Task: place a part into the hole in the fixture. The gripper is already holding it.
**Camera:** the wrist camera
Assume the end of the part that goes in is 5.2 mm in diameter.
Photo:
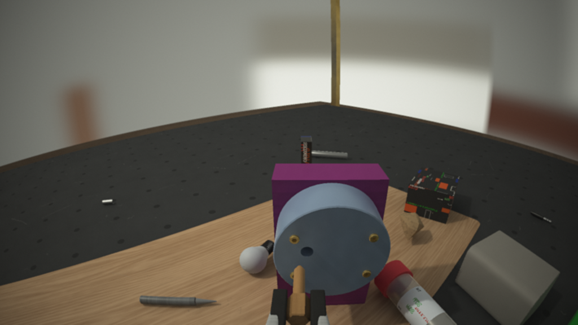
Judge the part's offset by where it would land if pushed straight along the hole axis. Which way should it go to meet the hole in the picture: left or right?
Right

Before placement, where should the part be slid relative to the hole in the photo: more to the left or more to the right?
It should be slid more to the right.

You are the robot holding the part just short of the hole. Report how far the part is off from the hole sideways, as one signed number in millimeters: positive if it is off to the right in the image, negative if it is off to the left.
-3.6 mm
